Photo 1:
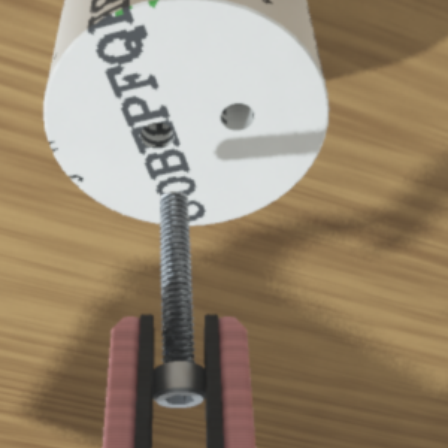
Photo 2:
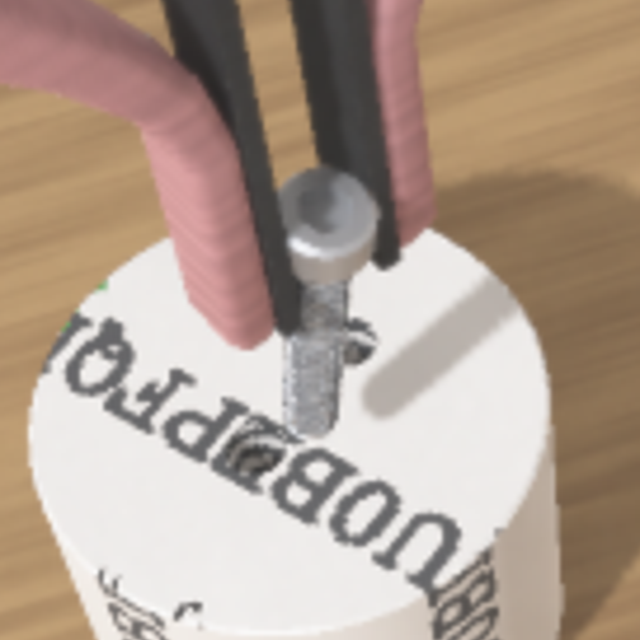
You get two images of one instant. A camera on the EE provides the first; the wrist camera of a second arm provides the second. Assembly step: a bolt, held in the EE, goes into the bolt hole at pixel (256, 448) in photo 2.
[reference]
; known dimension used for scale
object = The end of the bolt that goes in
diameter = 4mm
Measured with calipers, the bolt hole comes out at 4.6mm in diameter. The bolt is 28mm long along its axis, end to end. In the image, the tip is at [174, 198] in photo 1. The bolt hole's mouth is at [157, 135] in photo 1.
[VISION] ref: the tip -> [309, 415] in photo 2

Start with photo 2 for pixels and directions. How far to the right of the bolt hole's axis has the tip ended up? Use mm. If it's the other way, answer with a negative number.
4.2
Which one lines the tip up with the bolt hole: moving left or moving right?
left
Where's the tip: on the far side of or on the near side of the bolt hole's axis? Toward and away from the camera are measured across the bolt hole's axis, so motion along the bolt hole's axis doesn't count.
near side
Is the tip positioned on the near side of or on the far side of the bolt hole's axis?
near side
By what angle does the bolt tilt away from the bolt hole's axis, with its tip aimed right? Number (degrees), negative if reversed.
-7
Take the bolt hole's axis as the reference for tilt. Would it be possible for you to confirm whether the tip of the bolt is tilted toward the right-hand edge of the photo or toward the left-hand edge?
It is tilted toward the left-hand edge.
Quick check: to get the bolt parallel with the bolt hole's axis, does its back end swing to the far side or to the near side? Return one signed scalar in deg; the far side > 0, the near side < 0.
10
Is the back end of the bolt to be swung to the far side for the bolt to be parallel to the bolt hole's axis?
yes
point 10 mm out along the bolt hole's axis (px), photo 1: [155, 185]
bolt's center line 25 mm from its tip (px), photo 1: [179, 374]
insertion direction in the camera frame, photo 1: [0.00, -0.72, 0.69]
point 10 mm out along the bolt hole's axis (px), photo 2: [236, 368]
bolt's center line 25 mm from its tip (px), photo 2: [323, 235]
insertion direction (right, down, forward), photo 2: [0.06, 0.48, 0.88]
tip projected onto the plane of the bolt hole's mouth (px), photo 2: [322, 473]
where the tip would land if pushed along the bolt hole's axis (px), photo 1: [174, 162]
